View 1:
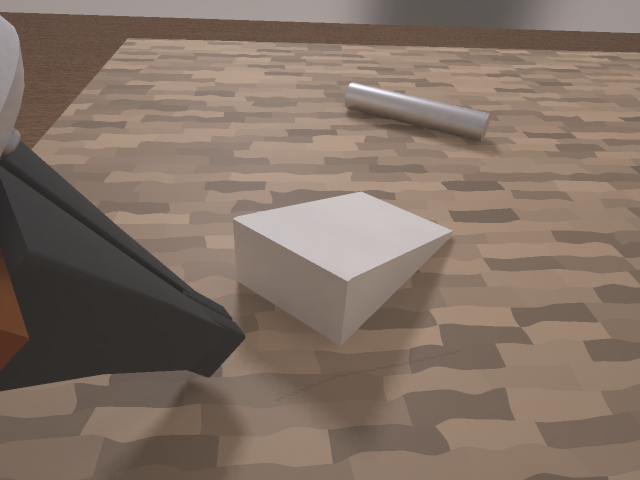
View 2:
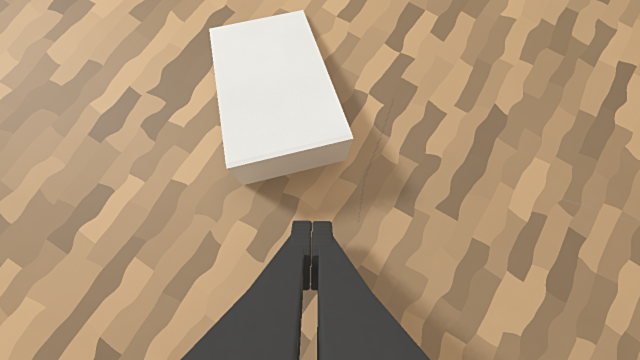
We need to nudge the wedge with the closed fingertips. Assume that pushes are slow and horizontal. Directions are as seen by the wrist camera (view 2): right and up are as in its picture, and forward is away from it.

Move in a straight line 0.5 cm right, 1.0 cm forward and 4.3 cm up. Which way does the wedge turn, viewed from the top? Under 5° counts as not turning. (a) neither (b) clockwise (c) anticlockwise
c
